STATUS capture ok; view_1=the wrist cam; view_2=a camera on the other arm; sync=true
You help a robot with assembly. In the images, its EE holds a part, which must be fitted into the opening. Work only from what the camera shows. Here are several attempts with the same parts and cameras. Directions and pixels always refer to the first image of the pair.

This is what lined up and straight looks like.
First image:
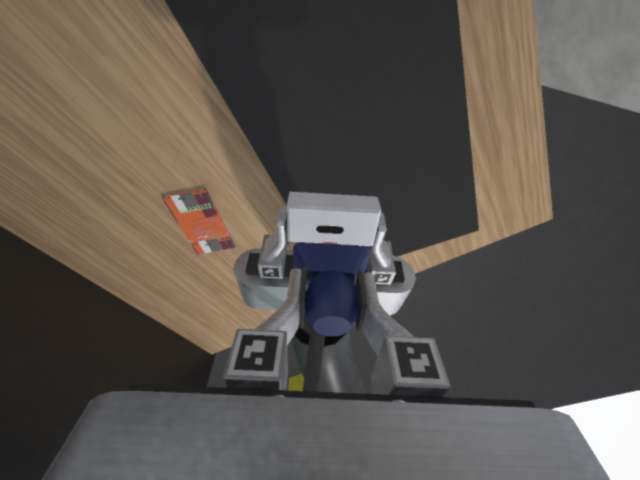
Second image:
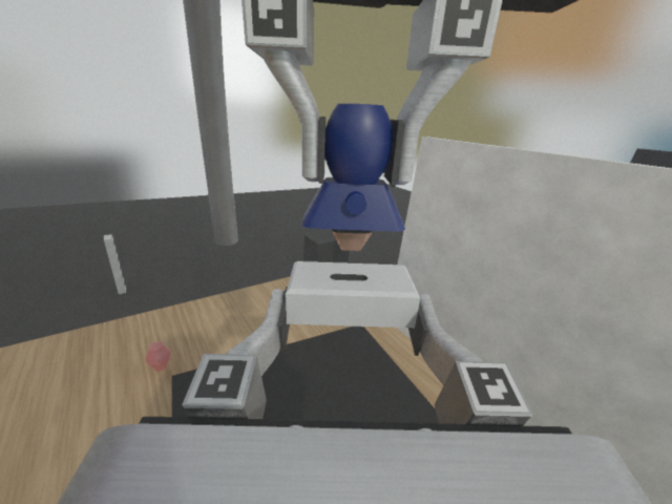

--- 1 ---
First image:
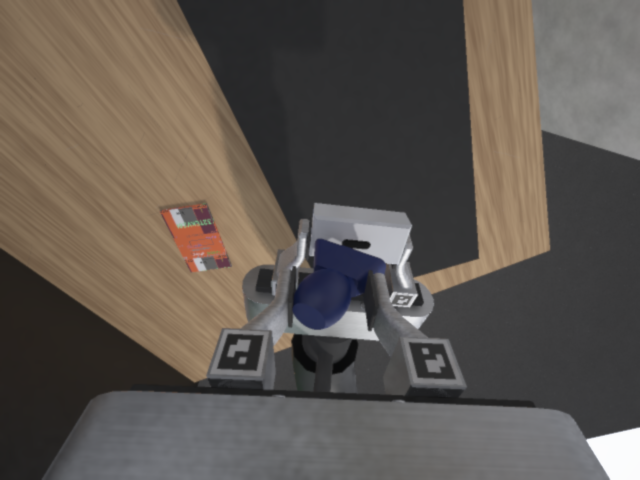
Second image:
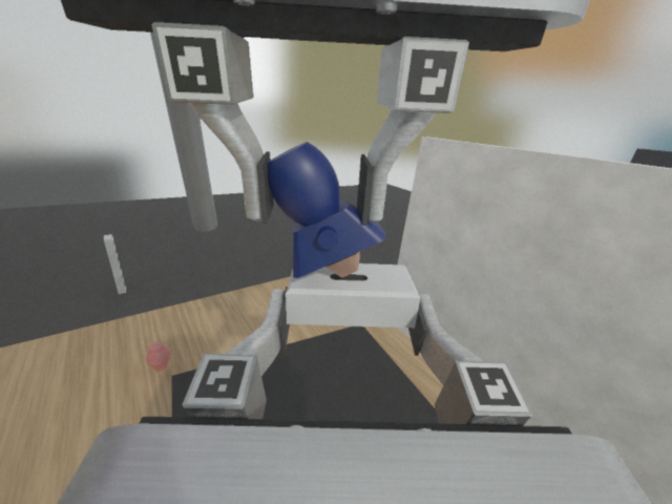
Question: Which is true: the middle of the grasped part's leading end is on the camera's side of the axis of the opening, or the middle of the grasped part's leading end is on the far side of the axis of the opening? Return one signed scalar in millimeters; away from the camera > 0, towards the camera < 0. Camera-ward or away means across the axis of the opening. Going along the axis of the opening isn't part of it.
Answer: 2.4
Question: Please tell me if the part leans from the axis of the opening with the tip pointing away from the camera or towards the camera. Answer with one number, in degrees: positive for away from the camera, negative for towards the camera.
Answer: 7
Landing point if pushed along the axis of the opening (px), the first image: [355, 248]
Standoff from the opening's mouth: 3.6 mm
